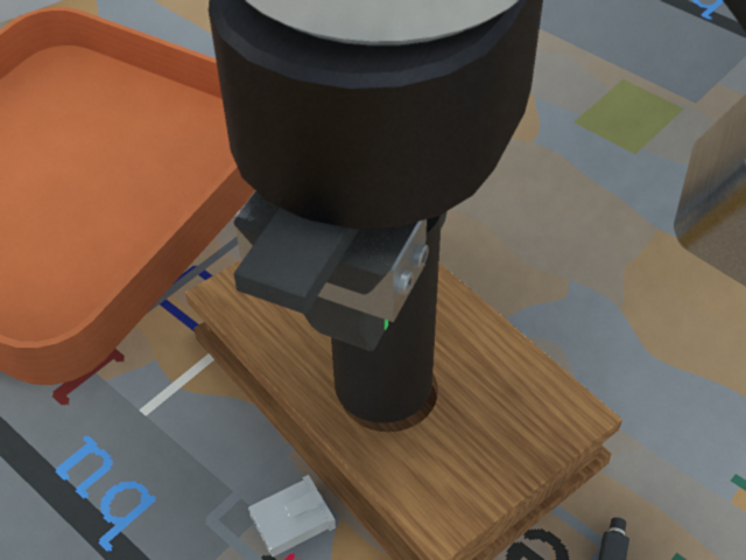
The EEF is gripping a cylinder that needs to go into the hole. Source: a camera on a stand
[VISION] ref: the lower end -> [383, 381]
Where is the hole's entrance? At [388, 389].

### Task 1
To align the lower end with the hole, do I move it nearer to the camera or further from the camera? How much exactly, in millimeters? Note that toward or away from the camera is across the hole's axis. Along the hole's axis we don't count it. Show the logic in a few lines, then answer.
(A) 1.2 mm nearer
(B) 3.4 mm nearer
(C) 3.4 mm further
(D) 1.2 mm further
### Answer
Lower end at [383, 381], hole at [388, 389]
Gap along the axis ≈ 9.1 mm
Pushed straight in, it lands at [383, 399]
Its miss has a component of 9.5 px nearer to the camera
Scale that way ≈ 2.8 px/mm
Offset = 9.5 / 2.8 = 3.4 mm
Final answer: C

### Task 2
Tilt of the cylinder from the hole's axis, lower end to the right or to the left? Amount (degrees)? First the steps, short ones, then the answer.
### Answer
Lower end at [383, 381]
20 mm back along its center line: [382, 339]
If it were straight, that would be at [382, 339]
The difference has a component of 0.0 px to the left
At about 3.64 px/mm, that's 0.0 / 3.64 = 0.0 mm
Its back end leans asin(0.0 / 20) = 0° that way
Final answer: 0°

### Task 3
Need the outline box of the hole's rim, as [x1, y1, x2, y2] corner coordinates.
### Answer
[338, 349, 437, 431]

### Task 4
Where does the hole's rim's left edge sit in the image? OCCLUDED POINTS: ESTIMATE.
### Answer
[338, 389]

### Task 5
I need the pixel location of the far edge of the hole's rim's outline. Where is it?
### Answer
[388, 349]

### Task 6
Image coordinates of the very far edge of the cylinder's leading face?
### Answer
[383, 342]

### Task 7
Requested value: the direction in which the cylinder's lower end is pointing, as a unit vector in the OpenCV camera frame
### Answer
[0.01, 0.65, 0.76]

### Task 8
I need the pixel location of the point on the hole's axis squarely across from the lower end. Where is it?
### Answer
[388, 371]
